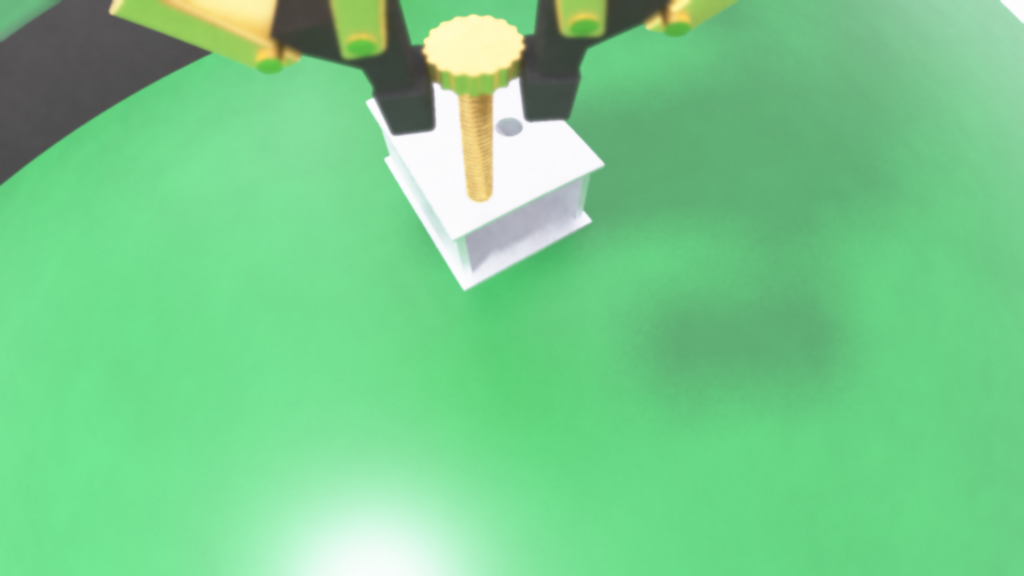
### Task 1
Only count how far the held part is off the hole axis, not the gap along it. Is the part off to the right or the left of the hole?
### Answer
It's off to the left.
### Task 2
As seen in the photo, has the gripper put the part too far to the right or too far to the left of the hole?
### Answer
It has put it too far to the left.
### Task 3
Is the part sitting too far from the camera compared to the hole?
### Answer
No
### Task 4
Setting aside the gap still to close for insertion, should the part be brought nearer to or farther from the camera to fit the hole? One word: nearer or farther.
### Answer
farther
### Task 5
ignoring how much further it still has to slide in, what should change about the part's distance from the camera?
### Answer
make it farther
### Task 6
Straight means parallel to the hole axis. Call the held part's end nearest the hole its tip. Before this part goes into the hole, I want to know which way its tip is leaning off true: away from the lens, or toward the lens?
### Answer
Away from the lens
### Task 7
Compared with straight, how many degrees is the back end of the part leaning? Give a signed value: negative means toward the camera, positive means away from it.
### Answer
-4°
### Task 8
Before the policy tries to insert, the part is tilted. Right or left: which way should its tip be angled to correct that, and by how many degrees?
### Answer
Right, 2 degrees
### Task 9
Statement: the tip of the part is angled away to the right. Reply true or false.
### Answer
false
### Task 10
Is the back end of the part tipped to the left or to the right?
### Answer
right
